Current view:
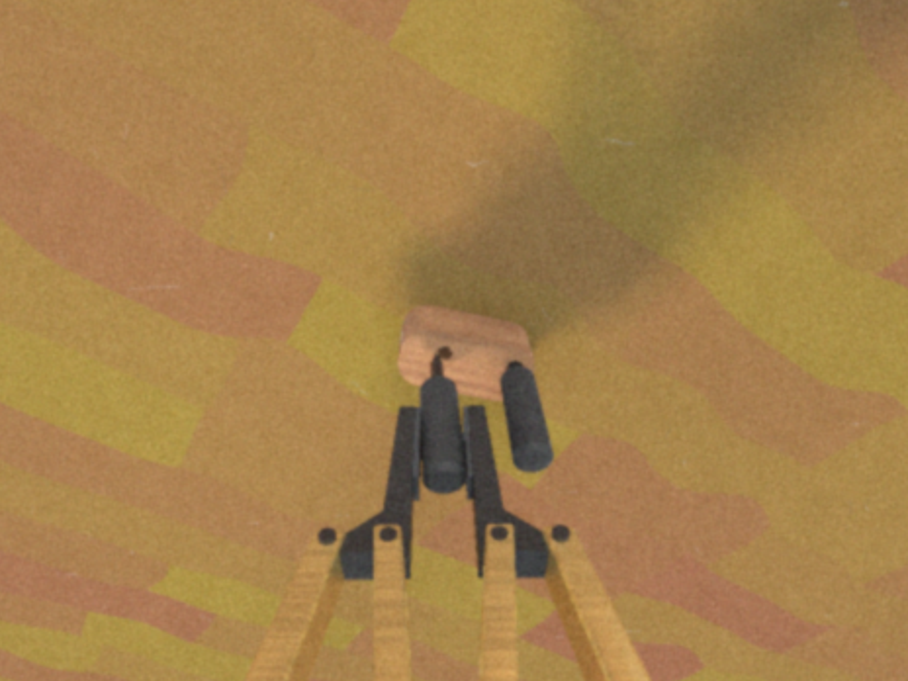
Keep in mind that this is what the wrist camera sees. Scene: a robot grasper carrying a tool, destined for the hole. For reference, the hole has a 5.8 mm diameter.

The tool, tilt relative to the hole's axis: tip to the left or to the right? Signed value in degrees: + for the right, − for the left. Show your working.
Tip at [435, 354]
50 mm back along its center line: [441, 435]
If it were straight, that would be at [435, 436]
The difference has a component of 5.8 px to the right
At about 3.09 px/mm, that's 5.8 / 3.09 = 1.9 mm
Its rear end leans asin(1.9 / 50) = 2° that way, so its tip points to the left
Answer: -2

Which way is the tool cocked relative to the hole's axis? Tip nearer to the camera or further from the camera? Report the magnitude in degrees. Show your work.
If it were straight, the tool would be seen about 32° from end-on
It's seen about 31° from end-on
Its rear end leans 32 - 31 = 1° nearer to the camera, so its tip points further from the camera
Answer: 1° further

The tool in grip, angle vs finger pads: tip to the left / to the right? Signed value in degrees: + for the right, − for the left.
-2

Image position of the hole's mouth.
[444, 353]

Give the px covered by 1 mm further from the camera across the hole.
2.2

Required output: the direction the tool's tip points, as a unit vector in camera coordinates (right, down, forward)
[-0.04, -0.62, 0.79]

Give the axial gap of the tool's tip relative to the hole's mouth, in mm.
0.2

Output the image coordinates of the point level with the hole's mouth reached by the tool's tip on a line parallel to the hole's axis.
[435, 354]

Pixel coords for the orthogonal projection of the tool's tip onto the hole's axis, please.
[444, 354]
